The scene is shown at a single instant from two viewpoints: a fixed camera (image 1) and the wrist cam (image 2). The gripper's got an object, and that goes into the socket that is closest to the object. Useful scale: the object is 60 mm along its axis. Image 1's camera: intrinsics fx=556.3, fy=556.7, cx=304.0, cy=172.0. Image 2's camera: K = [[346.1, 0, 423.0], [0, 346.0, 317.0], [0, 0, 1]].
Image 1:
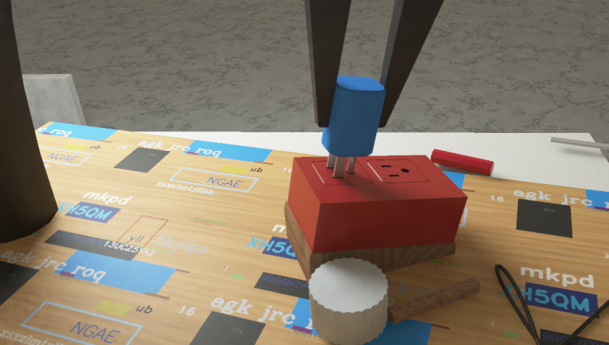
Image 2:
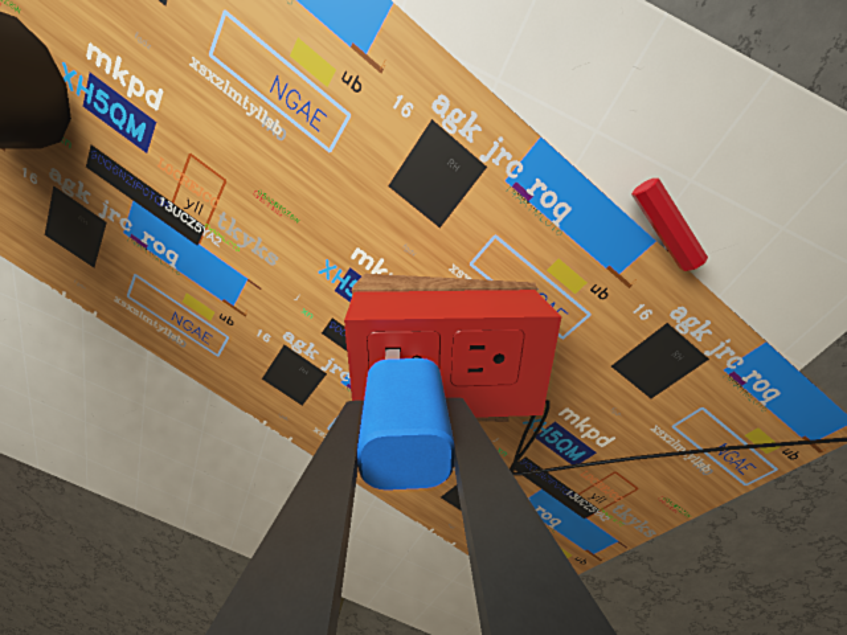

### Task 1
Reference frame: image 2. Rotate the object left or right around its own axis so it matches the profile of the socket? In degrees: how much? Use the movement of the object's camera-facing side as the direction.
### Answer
0.0°
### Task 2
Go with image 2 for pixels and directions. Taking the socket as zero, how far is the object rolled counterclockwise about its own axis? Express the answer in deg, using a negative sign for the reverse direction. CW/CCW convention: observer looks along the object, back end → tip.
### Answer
0.0
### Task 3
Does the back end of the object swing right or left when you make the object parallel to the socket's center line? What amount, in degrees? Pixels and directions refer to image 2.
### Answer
0.4° left
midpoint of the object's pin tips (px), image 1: (341, 172)
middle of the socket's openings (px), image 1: (341, 172)
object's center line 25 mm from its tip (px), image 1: (348, 137)
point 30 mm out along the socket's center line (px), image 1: (349, 129)
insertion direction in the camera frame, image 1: [-0.13, 0.87, 0.47]
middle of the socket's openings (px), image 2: (404, 360)
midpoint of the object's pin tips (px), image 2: (403, 361)
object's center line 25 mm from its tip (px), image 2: (404, 394)
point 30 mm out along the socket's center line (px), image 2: (405, 401)
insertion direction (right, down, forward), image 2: [-0.06, -0.42, 0.91]
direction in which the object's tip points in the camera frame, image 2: [-0.07, -0.42, 0.91]
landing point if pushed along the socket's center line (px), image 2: (403, 361)
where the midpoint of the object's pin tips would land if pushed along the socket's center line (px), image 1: (341, 172)
